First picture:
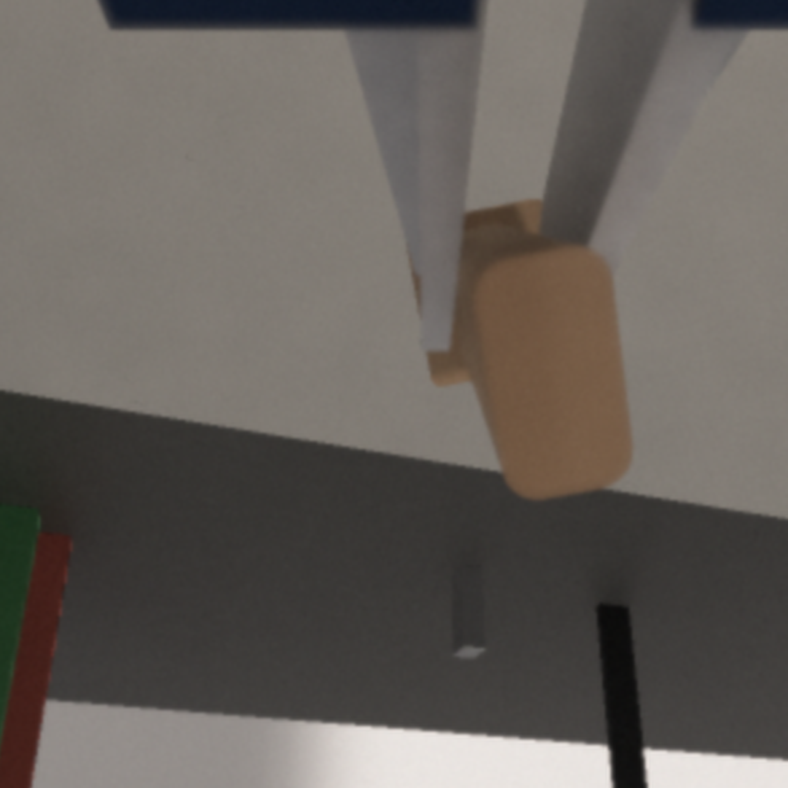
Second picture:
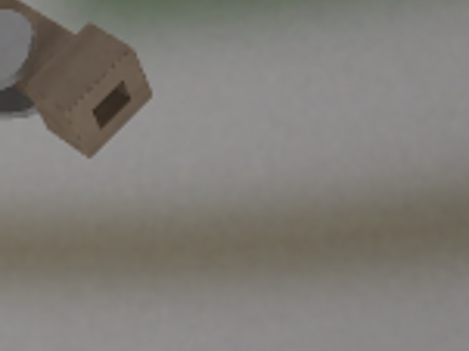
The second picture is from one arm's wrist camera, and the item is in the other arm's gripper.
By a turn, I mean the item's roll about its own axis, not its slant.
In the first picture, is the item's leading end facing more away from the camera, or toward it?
Away

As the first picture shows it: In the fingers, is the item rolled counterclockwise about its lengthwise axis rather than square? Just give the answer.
Yes
